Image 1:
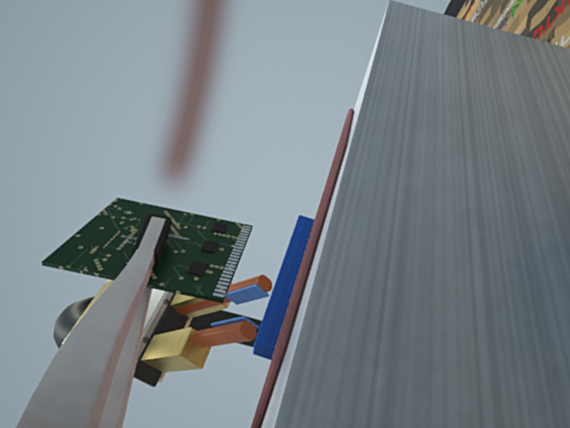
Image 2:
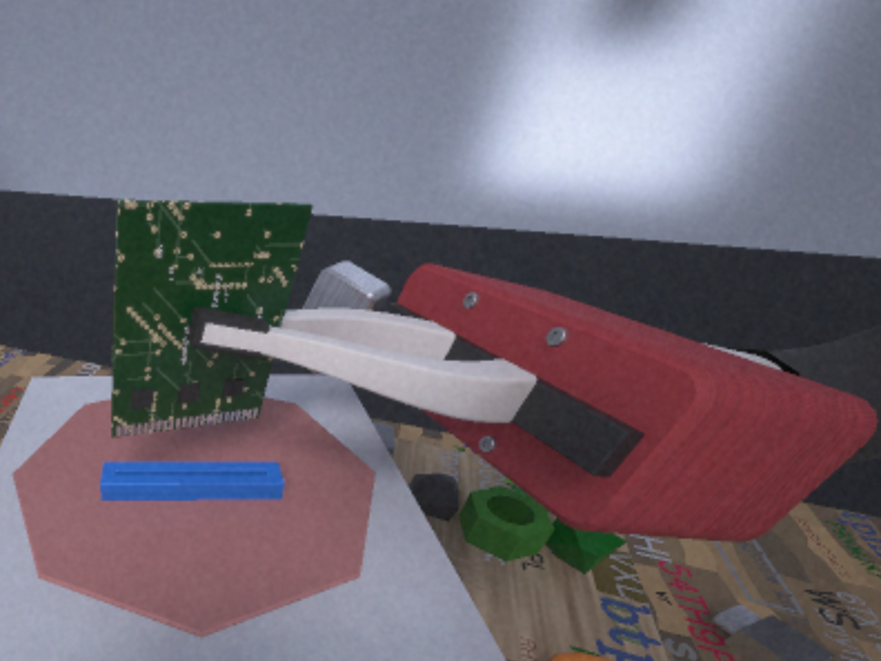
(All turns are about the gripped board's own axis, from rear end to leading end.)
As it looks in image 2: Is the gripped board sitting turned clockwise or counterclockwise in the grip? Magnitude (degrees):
Counterclockwise, 10.9°
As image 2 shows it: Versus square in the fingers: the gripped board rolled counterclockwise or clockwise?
Counterclockwise
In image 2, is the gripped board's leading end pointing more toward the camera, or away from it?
Away
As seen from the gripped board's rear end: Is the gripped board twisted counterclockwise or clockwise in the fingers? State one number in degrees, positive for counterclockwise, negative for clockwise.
10.9
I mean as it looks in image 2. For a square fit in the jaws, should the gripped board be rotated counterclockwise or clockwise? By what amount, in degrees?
Clockwise, 10.9°
